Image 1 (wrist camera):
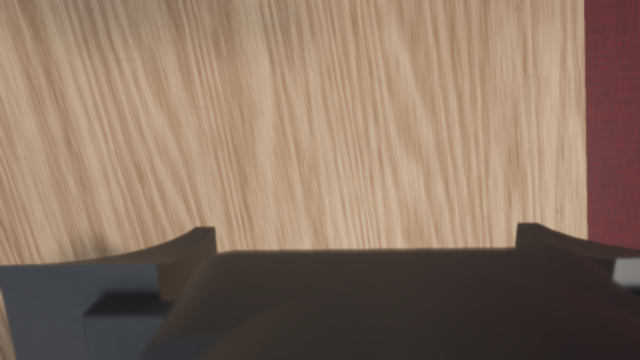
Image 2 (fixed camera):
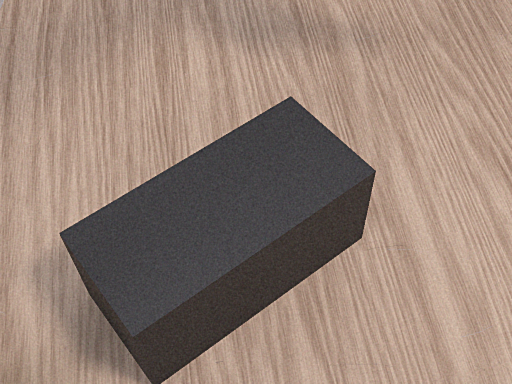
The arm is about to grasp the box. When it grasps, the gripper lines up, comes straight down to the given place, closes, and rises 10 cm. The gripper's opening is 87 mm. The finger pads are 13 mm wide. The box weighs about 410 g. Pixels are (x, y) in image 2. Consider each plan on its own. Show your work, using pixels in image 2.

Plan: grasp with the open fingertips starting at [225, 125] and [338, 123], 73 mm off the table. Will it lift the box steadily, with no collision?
Way in: clear.
The fingers overlap it by 16 mm from their tips.
They meet a corner or a slope.
That's too steep for friction to hold.
Answer: No

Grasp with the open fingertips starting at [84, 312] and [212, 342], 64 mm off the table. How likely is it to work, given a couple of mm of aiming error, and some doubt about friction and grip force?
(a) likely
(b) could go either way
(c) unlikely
Way in: clear.
The fingers overlap it by 25 mm from their tips.
They meet a corner or a slope.
That's too steep for friction to hold.
Answer: c
